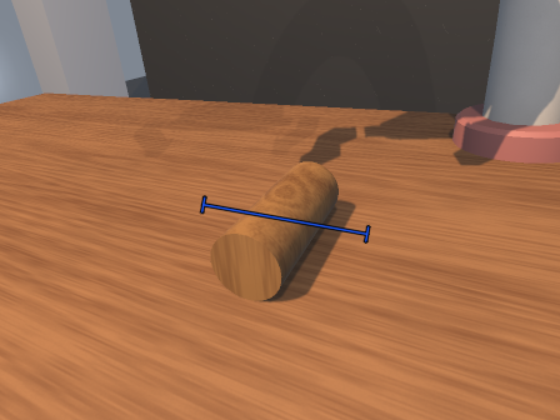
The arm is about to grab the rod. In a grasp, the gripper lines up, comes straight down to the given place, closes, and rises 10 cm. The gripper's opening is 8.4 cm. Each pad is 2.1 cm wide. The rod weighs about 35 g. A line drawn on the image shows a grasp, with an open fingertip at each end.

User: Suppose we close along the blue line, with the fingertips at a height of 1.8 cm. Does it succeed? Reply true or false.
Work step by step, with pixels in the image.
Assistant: Open fingertips: [203, 204] and [367, 234]
Way in: clear.
The fingers overlap it by 1.3 cm from their tips.
Width at the pads: 3.0 cm
Once gripped, the pads press on it about 15° from head-on.
Weight: about 35 g
Center of mass: [283, 222], 0.1 cm horizontally from the middle of where it's gripped
The pads can hold that.
Answer: true
